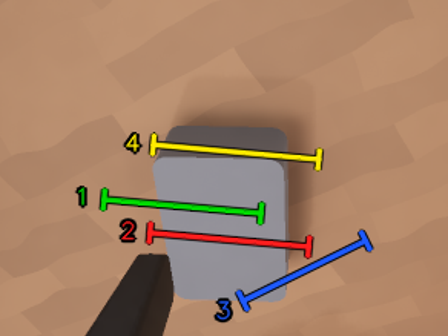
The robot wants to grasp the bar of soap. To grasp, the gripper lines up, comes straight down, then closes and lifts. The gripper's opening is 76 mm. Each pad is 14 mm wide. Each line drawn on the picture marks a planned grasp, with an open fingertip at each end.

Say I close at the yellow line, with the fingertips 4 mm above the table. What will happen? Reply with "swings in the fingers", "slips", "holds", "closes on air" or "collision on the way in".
holds
